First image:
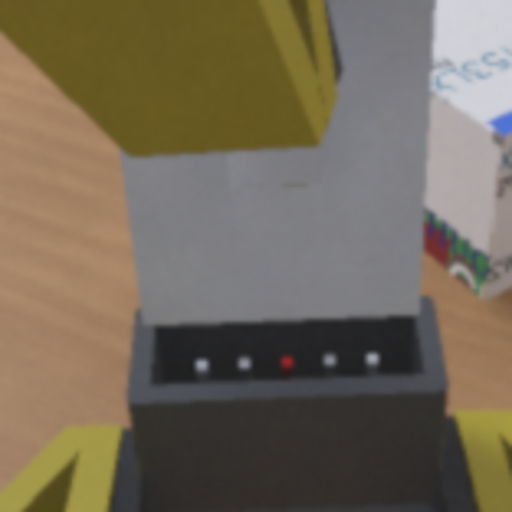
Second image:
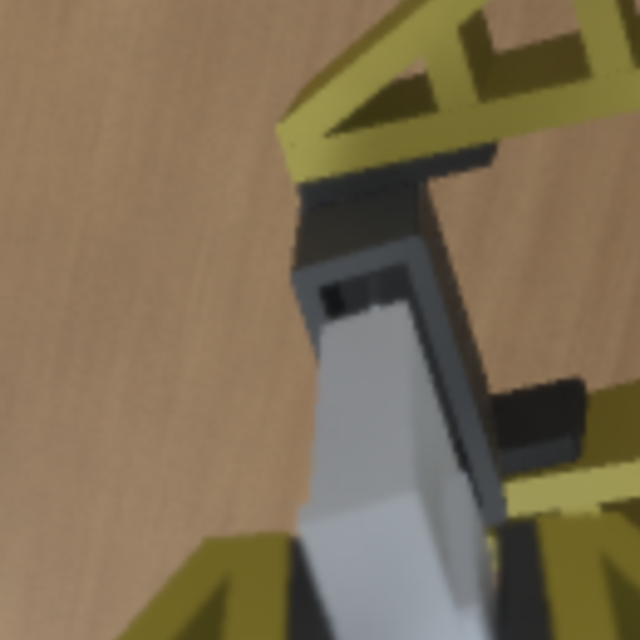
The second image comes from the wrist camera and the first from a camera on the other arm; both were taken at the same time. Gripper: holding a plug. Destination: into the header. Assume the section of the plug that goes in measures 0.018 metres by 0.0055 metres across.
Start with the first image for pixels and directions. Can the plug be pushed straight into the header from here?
Yes. It's lined up and straight, so push it straight in.

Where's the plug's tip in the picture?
[280, 293]

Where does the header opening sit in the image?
[286, 346]

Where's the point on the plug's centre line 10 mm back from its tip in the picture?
[275, 177]

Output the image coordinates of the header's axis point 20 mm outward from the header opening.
[278, 113]

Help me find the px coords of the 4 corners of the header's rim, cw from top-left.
[155, 320], [414, 310], [424, 374], [149, 385]

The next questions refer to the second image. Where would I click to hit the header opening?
[401, 399]

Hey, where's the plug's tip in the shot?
[404, 436]

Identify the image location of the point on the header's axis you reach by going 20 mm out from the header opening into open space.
[407, 547]

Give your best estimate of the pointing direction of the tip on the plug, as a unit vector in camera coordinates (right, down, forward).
[-0.06, -0.25, 0.97]

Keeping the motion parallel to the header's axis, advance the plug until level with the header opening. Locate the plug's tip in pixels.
[403, 402]

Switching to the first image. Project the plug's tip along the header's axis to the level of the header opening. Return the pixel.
[282, 347]
